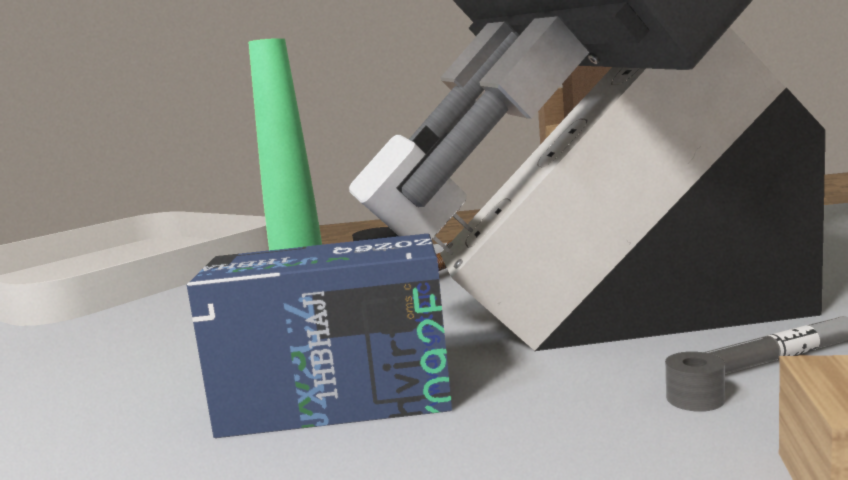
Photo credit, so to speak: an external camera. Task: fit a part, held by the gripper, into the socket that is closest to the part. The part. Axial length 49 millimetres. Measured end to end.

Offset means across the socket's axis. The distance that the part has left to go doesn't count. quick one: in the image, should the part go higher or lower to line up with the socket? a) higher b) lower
a
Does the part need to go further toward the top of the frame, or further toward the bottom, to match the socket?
Further toward the top
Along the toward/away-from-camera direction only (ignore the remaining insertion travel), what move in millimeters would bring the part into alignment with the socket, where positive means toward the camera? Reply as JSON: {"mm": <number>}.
{"mm": 6}
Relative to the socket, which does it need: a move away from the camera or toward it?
toward
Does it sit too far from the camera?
Yes.
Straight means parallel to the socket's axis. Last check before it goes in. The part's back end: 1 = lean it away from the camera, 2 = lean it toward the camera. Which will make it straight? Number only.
1
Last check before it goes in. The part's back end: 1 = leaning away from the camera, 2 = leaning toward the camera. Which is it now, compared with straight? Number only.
2
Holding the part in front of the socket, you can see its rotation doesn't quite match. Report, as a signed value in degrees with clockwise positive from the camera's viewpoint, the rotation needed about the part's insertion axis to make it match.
+6 degrees
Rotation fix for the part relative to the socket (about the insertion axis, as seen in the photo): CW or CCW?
CW
